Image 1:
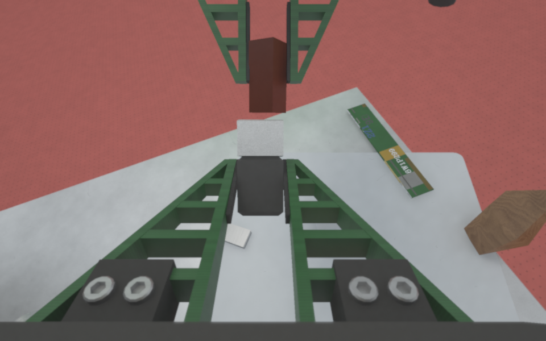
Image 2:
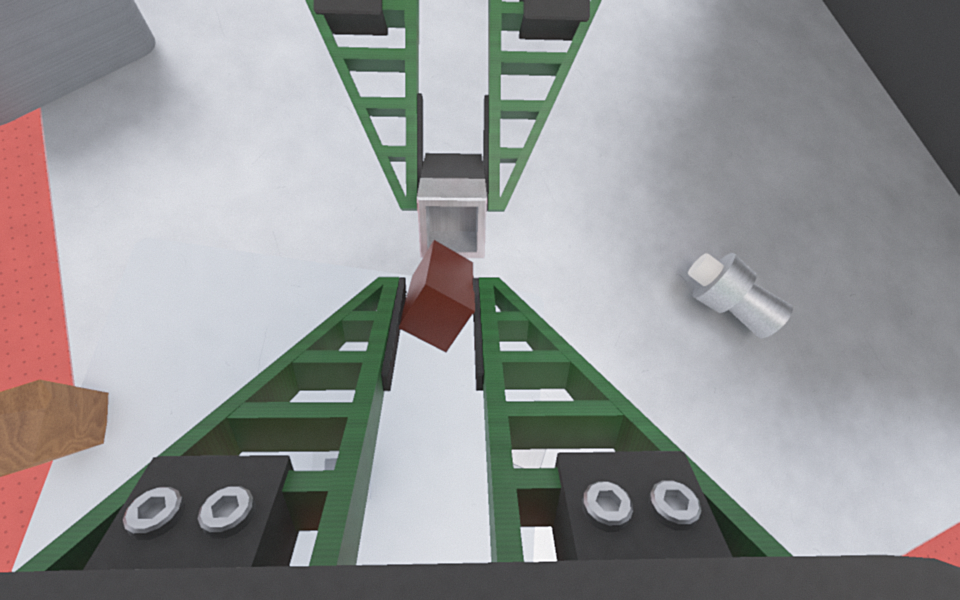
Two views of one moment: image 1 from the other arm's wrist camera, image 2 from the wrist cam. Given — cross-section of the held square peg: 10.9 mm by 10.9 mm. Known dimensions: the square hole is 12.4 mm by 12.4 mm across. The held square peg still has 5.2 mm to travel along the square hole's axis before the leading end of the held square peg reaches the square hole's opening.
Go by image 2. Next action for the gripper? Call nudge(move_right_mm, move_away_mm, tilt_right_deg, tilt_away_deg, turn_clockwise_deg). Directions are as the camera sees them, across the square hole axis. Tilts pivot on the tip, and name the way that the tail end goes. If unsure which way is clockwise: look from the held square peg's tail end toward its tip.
nudge(1.9, -8.0, 1, 10, -31)
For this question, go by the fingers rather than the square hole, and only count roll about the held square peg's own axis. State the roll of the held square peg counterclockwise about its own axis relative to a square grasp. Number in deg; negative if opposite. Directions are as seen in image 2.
-31
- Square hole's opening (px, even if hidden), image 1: (261, 122)
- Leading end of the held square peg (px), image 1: (267, 112)
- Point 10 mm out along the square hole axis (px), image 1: (261, 96)
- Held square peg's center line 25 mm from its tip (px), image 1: (268, 47)
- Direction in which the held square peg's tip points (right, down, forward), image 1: [-0.01, 0.98, 0.21]
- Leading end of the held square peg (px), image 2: (442, 269)
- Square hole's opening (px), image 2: (452, 230)
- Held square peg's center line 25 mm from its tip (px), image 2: (436, 315)
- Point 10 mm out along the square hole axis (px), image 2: (451, 250)
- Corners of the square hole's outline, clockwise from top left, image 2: (425, 206), (478, 206), (477, 252), (427, 252)
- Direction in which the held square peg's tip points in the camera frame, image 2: [-0.03, -0.42, 0.91]
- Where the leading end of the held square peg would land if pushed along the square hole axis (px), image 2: (443, 258)
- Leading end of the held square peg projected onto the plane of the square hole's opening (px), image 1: (267, 125)
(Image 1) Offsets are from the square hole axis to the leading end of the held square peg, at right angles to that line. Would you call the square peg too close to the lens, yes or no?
No
